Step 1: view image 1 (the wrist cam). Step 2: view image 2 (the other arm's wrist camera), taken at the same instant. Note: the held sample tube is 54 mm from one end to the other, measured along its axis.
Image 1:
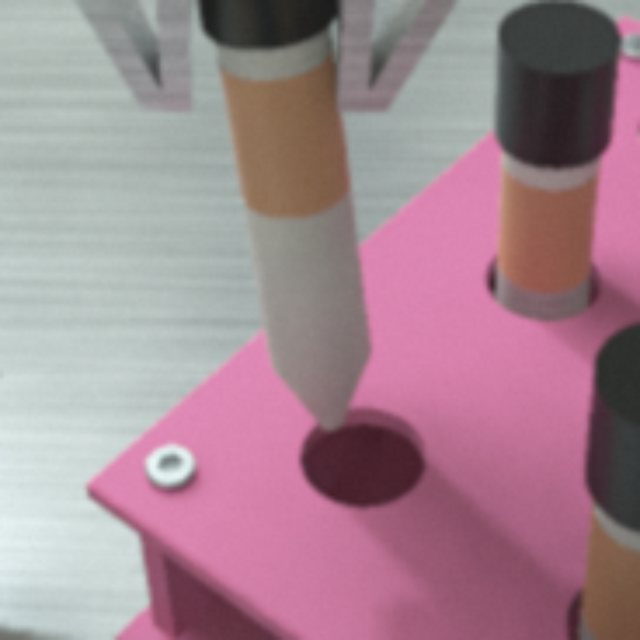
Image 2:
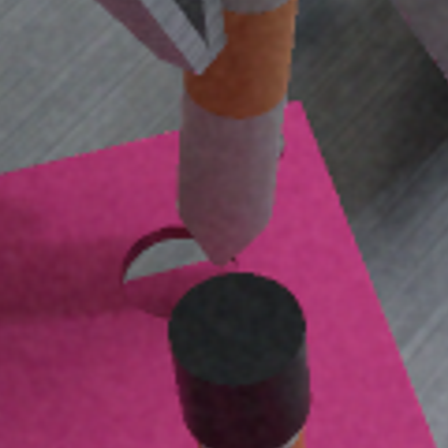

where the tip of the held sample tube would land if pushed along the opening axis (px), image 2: (221, 265)
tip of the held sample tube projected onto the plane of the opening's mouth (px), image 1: (331, 430)
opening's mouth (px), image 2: (179, 271)
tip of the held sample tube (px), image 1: (330, 420)
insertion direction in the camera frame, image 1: [0.05, 0.78, 0.62]
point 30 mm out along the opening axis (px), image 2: (146, 68)
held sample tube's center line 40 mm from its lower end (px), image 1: (274, 41)
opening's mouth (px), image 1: (363, 456)
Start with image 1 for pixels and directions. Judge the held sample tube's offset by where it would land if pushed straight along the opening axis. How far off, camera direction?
3 mm too far from the camera.
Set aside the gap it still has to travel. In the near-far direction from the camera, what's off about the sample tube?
It's too far from the camera.
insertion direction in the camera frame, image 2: [-0.04, 0.54, 0.84]
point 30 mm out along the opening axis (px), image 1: (356, 206)
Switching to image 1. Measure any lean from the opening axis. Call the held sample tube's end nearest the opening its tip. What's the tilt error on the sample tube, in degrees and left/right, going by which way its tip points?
4° right
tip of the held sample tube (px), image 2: (220, 257)
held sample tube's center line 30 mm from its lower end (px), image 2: (237, 49)
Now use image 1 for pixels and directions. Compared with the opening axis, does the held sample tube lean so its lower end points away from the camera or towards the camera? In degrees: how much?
towards, 6°
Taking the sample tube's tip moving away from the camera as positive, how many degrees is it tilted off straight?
-6°
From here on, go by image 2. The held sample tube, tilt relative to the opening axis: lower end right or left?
left
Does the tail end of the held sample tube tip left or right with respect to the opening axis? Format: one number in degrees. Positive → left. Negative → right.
-7
